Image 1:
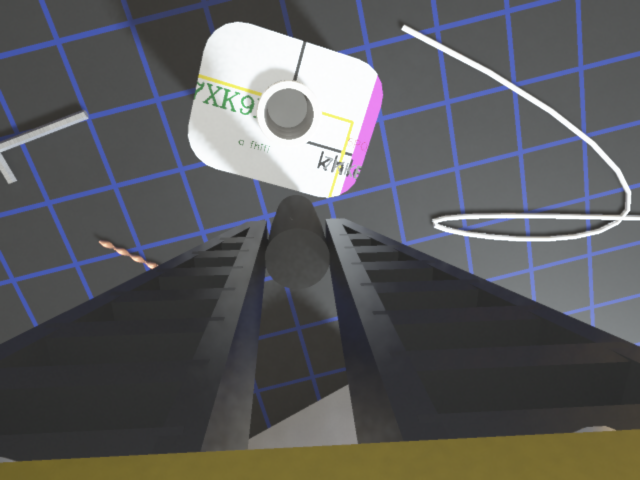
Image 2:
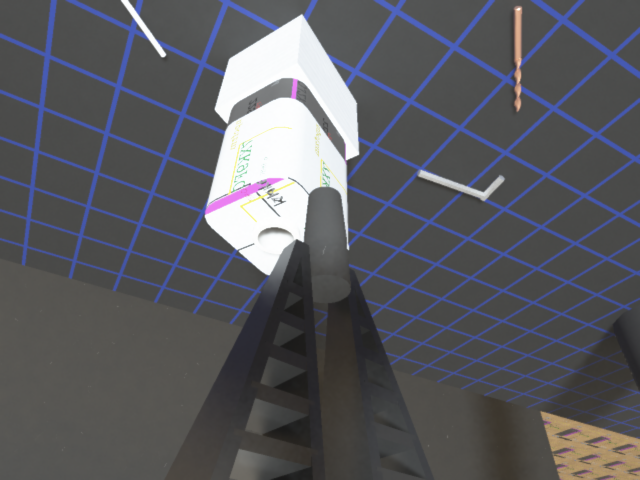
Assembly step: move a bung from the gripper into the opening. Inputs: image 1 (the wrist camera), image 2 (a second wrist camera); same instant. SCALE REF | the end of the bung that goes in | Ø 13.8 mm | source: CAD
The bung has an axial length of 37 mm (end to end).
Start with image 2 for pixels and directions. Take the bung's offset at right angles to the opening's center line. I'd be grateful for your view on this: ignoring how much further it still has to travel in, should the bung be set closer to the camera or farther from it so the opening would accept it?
farther

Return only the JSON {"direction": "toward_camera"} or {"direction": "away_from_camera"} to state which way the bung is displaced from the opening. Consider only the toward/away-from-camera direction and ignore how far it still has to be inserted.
{"direction": "toward_camera"}
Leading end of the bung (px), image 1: (296, 213)
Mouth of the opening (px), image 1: (288, 114)
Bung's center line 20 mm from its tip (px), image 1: (296, 234)
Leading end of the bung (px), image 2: (324, 198)
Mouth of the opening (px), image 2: (276, 239)
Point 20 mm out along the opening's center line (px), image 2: (271, 282)
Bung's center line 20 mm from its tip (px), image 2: (325, 243)
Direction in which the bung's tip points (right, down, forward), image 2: [0.00, -0.76, 0.65]
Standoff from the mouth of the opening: 0 mm
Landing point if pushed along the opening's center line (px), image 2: (324, 197)
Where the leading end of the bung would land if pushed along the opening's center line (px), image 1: (296, 213)

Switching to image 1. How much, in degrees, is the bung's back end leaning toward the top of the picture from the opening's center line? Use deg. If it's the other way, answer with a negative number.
0
